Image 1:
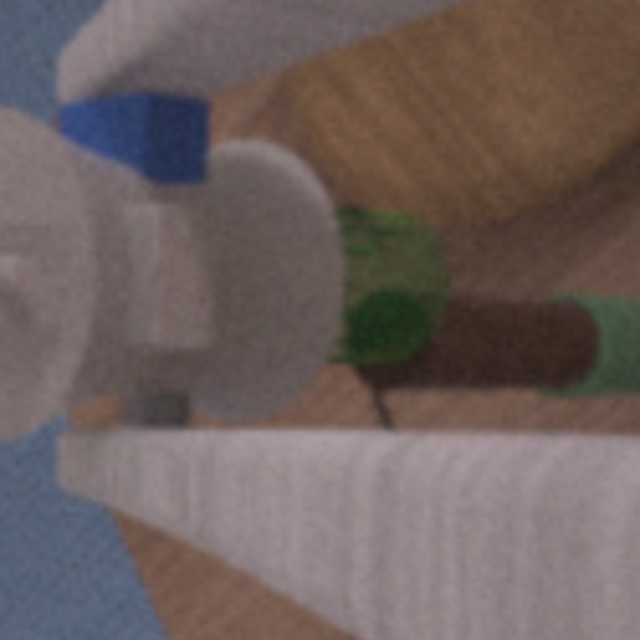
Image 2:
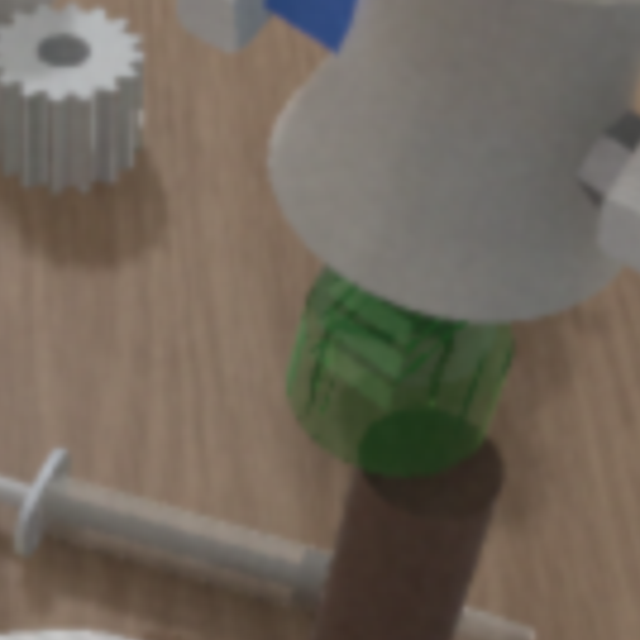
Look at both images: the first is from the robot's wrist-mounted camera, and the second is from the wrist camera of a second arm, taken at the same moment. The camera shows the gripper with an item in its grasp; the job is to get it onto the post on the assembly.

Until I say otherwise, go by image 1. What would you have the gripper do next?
Move the item 6.3 mm down in the image and 1.4 mm away from the camera. Then slide it straight on.
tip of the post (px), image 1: (385, 340)
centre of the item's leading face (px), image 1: (388, 287)
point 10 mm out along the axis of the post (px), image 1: (333, 338)
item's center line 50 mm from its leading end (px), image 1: (67, 279)
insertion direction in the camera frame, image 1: [0.75, -0.07, 0.66]
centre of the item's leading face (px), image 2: (388, 397)
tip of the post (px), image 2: (431, 463)
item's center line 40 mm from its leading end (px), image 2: (492, 58)
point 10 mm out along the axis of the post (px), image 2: (453, 385)
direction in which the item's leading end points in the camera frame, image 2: [-0.13, 0.66, 0.74]
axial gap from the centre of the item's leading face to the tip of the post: 2.1 mm
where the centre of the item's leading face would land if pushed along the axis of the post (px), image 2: (383, 413)
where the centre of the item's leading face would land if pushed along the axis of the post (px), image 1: (399, 288)

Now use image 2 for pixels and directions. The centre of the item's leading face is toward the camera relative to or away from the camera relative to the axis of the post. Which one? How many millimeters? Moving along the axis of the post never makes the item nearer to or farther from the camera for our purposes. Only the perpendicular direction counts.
away, 4.1 mm

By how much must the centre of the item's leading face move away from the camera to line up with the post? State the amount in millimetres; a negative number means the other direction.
-4.1
